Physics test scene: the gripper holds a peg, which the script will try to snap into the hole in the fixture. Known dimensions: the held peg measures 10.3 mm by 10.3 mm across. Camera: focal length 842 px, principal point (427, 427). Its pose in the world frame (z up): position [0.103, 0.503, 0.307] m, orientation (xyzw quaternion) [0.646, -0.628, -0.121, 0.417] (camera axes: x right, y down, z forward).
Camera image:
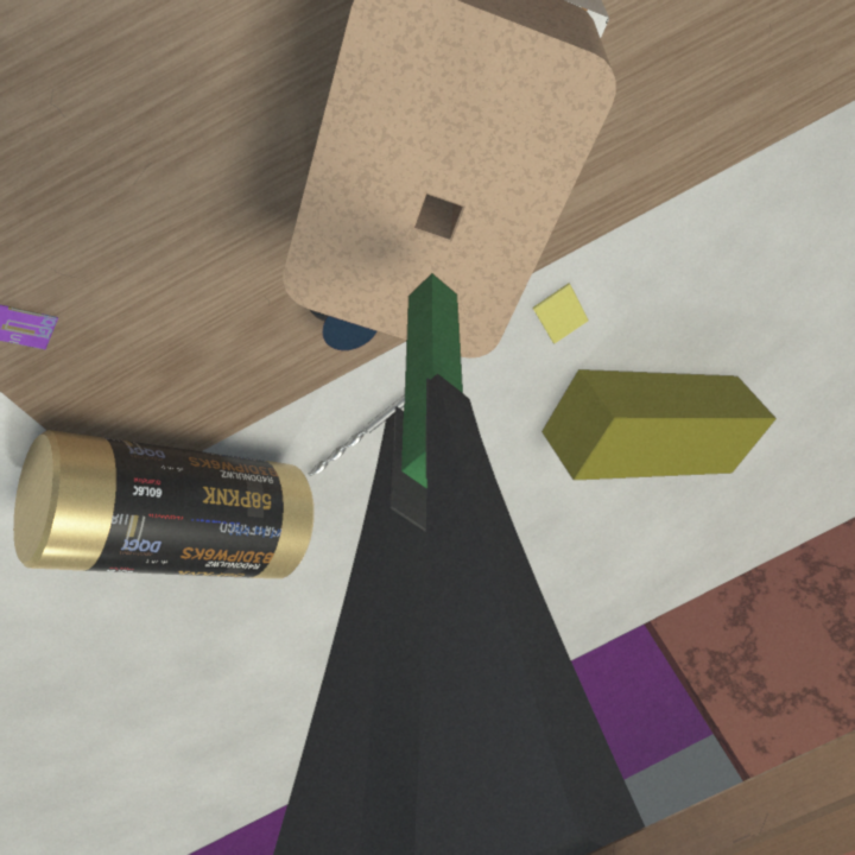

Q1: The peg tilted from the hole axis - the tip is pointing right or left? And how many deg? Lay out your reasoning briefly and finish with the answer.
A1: Tip at (432, 294)
30 mm back along its center line: (433, 349)
If it were straight, that would be at (426, 351)
The difference has a component of 6.4 px right
At about 3.77 px/mm, that's 6.4 / 3.77 = 1.7 mm
Its rear end leans asin(1.7 / 30) = 3° that way, so its tip points left
=> Left, 3°

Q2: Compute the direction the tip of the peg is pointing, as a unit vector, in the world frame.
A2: [-0.11, -0.39, -0.91]

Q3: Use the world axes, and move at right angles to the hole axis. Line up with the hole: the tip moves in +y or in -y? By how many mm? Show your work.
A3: Move right ≈ -0.9 mm, along [0.09, -0.90, 0.43]
Move away from the camera ≈ -13.2 mm, along [-0.99, -0.05, 0.10]
y: -0.9 × -0.9 + -13.2 × -0.05 = 1.5 mm
=> +y, 1.5 mm

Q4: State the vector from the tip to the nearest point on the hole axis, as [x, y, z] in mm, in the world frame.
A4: [13.0, 1.5, -1.7]

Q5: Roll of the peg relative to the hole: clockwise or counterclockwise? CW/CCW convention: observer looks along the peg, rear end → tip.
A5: Clockwise

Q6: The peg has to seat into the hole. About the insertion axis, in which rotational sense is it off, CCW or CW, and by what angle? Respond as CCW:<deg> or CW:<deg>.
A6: CW:24

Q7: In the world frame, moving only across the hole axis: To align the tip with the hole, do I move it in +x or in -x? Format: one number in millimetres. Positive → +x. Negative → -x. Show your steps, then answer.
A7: Move right ≈ -0.9 mm, along [0.09, -0.90, 0.43]
Move away from the camera ≈ -13.2 mm, along [-0.99, -0.05, 0.10]
x: -0.9 × 0.09 + -13.2 × -0.99 = 13.0 mm
=> 13.0

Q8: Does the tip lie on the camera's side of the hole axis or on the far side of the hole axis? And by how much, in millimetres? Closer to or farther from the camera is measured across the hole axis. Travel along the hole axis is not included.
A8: Far side, 13.2 mm

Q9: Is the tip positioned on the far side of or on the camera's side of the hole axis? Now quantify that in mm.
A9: Far side, 13.2 mm

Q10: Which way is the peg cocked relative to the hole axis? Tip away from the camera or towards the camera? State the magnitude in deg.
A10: Away, 2°

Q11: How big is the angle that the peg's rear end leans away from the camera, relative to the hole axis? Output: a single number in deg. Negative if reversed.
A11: -2

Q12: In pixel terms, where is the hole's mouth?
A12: (438, 218)

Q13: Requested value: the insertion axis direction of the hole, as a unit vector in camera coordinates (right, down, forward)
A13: [0.06, -0.63, 0.77]

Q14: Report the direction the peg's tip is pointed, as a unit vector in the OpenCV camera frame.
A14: [0.00, -0.61, 0.79]

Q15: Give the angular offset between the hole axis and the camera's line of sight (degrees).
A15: 25°

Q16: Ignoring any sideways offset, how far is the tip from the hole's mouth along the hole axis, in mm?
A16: 23.2 mm

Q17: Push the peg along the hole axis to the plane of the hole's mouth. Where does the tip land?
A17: (436, 257)
